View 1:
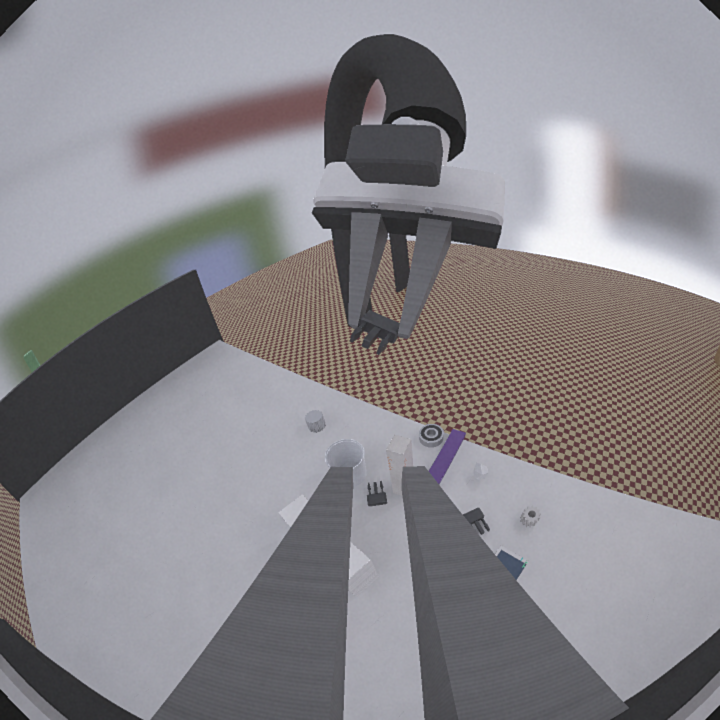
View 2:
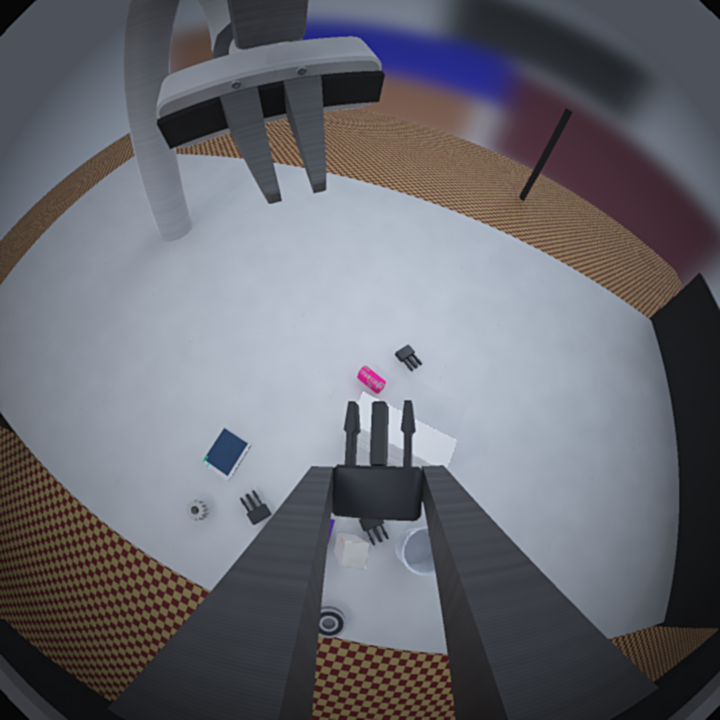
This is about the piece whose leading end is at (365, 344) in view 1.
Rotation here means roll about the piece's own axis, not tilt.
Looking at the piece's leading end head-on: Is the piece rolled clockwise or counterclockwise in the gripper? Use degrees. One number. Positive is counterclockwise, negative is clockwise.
-13
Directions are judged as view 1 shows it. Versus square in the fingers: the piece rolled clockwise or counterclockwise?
Clockwise
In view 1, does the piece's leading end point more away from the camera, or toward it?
Toward
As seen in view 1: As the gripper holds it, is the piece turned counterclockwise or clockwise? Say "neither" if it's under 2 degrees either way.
Clockwise
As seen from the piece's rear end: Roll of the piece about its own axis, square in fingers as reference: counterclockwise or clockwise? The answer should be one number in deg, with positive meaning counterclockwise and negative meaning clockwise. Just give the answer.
13
